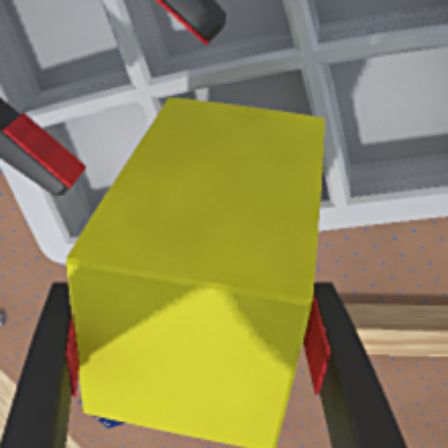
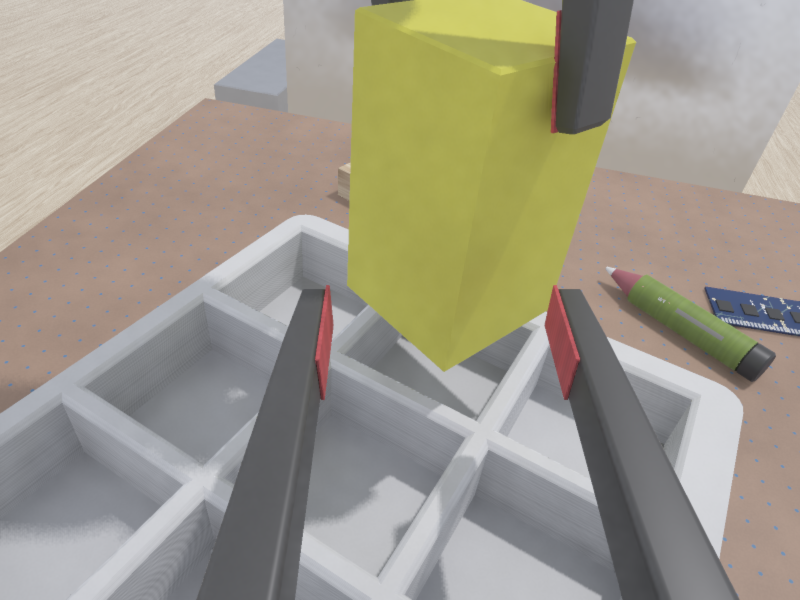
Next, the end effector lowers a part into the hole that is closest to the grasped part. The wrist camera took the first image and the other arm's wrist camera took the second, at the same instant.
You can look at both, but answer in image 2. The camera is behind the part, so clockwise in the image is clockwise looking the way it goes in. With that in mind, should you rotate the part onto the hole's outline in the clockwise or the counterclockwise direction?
Rotate it in the counterclockwise direction.

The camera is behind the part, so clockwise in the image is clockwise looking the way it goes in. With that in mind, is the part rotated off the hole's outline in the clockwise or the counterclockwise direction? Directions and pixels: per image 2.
It's rotated off in the clockwise direction.

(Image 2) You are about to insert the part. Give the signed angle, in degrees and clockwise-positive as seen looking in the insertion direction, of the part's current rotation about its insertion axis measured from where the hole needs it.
+19.6°

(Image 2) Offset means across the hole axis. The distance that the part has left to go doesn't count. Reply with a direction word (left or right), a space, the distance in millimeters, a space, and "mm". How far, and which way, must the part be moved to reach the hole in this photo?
right 1 mm

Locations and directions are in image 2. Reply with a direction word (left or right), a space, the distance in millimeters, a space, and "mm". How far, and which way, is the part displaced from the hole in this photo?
left 1 mm
